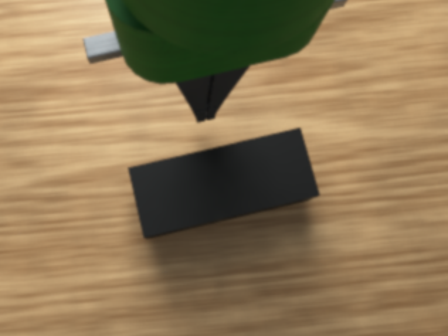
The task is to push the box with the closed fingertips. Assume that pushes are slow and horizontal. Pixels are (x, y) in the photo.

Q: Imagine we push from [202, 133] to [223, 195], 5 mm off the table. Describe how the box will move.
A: It slides along with almost no turn.
